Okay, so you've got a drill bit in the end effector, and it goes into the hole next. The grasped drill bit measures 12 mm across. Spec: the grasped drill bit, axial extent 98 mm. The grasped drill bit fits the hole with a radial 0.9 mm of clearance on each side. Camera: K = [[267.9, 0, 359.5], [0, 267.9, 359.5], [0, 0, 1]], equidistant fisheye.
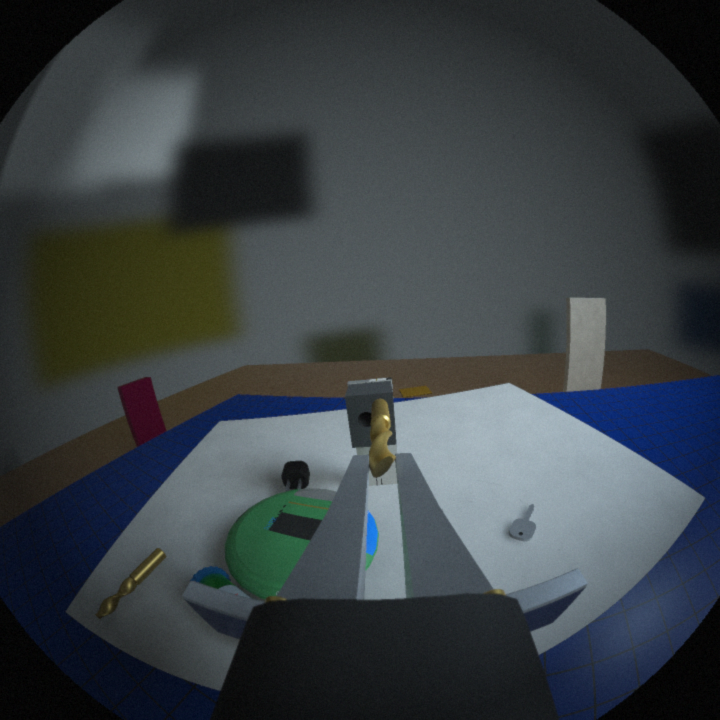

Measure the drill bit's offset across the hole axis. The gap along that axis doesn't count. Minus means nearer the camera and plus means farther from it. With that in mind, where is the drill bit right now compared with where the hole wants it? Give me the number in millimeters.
-16.6 mm

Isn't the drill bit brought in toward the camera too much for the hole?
Yes

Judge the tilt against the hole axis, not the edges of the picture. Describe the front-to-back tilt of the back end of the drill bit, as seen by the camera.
Leaning toward the camera

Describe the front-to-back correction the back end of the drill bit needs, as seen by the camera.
Leaning away from the camera

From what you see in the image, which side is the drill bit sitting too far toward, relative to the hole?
The right

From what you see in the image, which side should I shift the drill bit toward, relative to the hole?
The left
